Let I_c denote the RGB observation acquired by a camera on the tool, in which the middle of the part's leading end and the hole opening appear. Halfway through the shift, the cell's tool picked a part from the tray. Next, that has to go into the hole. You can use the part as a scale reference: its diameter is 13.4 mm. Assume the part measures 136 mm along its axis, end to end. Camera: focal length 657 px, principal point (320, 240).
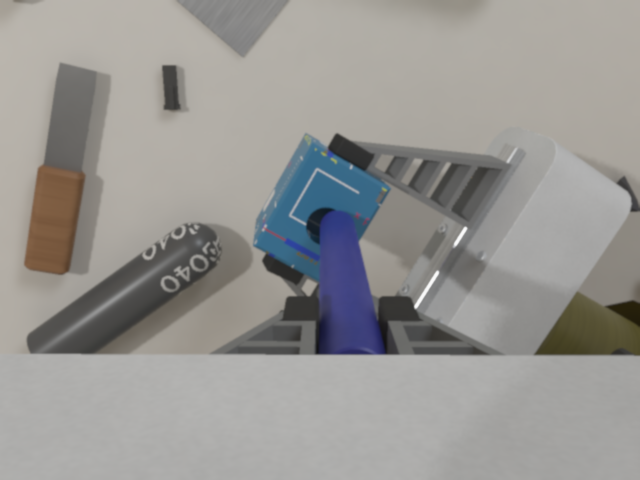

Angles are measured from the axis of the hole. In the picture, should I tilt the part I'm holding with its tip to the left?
Yes

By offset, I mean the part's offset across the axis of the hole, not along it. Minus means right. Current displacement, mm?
-4.5 mm

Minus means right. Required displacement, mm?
4.5 mm

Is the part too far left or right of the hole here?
right
